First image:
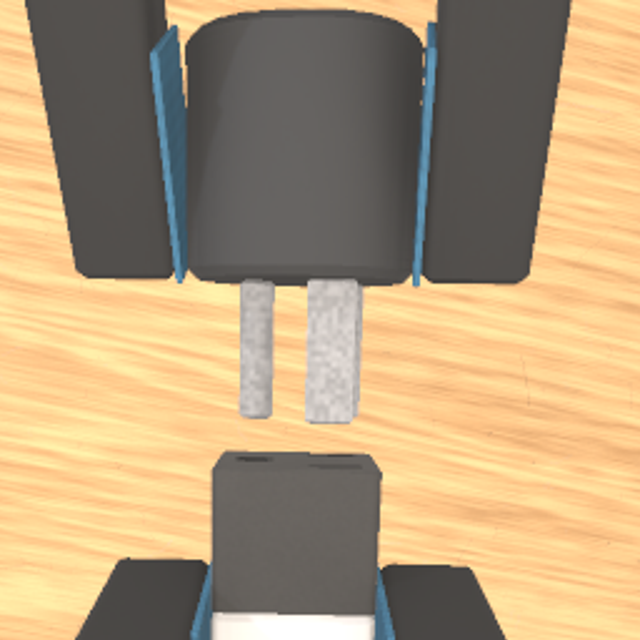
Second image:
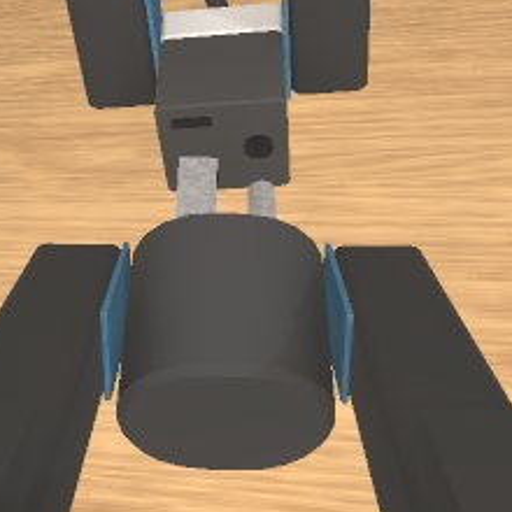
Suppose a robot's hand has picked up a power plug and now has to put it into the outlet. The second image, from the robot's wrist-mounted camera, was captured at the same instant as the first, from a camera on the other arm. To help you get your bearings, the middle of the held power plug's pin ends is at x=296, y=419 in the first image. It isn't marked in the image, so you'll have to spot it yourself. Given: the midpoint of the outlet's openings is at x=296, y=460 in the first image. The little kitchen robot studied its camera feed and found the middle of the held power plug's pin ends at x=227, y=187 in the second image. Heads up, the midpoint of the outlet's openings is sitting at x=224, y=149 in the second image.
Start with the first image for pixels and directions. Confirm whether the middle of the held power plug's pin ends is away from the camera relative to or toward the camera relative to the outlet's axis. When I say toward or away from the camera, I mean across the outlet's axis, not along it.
Away
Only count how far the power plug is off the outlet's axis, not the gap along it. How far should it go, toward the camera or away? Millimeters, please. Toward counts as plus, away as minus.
+4.1 mm
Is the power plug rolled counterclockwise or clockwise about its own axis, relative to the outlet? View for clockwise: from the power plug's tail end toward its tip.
Clockwise
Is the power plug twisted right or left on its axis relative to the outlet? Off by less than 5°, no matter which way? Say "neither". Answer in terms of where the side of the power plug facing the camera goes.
Left
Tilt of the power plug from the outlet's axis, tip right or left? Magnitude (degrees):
0.0°
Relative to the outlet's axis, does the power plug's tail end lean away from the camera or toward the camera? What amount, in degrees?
0.0°
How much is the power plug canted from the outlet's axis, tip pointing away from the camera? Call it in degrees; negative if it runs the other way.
0.0
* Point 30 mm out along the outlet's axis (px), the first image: x=302, y=227
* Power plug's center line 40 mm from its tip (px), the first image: x=304, y=104
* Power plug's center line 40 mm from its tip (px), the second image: x=225, y=383
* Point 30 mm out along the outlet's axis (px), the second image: x=223, y=282
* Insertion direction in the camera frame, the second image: [0.04, -0.77, 0.64]
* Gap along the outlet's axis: 5.2 mm
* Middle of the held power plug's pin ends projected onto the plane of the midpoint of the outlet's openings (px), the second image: x=227, y=166
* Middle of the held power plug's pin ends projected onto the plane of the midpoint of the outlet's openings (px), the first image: x=295, y=456
